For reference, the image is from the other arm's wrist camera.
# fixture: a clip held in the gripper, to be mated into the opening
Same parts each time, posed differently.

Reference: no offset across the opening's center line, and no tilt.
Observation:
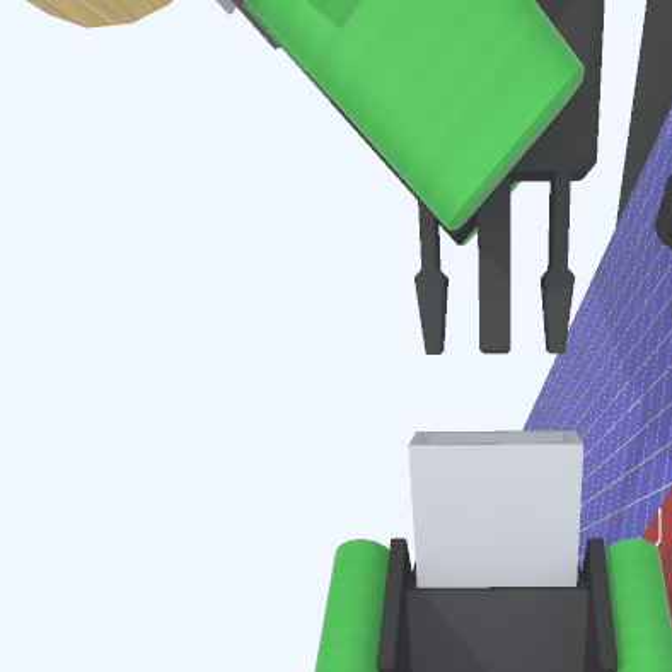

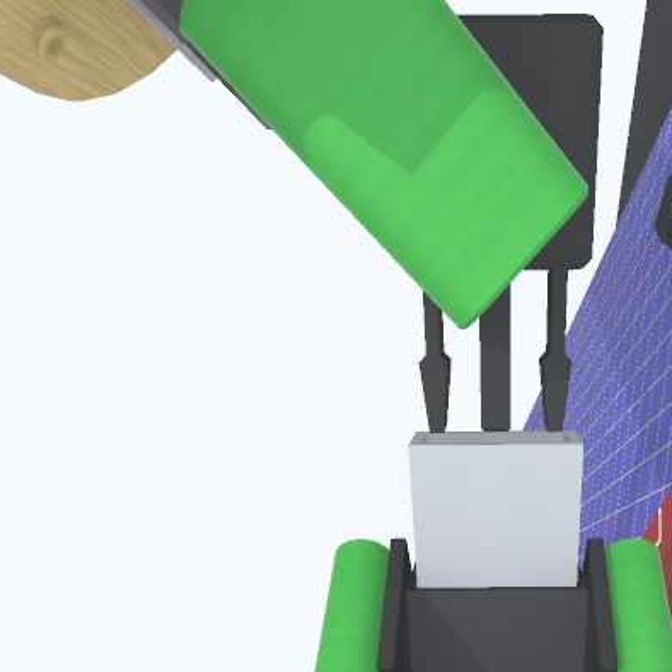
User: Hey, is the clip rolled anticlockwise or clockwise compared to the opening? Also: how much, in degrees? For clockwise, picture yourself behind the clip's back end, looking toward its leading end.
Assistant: 0 degrees
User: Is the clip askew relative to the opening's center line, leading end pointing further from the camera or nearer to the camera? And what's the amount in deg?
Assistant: 0 degrees
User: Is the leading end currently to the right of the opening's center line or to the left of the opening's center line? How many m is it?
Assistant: 0.0000 m
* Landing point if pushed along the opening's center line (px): (495, 437)

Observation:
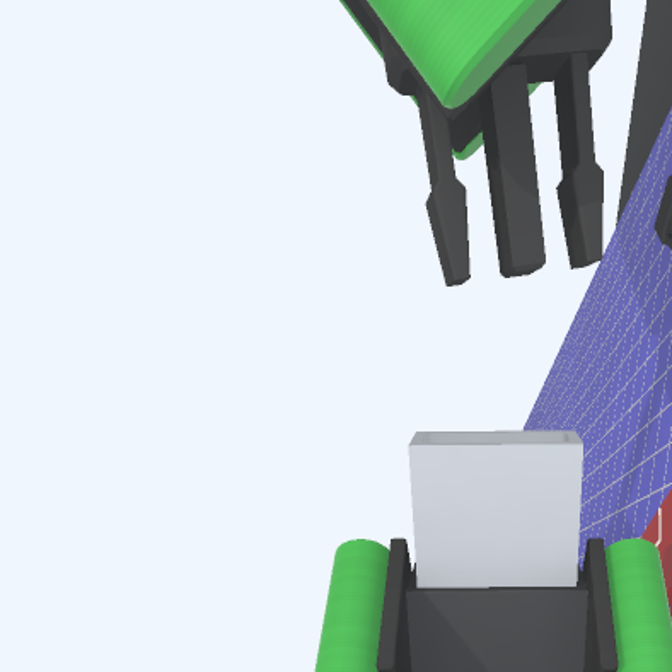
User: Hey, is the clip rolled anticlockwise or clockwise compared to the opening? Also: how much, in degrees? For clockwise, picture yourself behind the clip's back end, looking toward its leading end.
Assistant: Anticlockwise, 12 degrees
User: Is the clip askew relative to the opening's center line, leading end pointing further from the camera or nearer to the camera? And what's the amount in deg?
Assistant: Nearer, 4 degrees
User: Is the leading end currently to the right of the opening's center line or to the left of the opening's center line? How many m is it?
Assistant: Right, 0.0035 m
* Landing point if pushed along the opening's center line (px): (521, 445)

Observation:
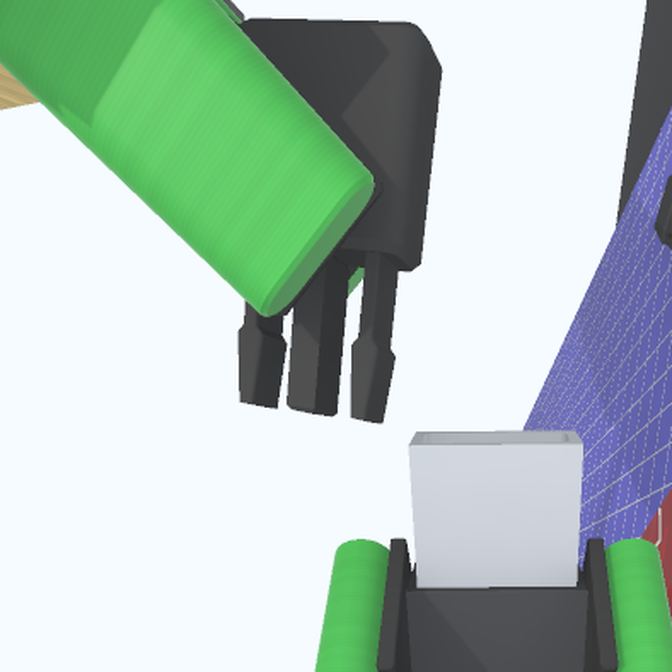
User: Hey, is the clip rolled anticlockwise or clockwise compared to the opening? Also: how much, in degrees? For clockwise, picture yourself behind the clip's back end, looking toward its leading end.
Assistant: Clockwise, 14 degrees
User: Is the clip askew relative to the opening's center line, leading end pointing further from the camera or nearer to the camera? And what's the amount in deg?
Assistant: Nearer, 11 degrees
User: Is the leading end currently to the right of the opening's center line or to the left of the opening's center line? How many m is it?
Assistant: Left, 0.0247 m
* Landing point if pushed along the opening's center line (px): (315, 442)
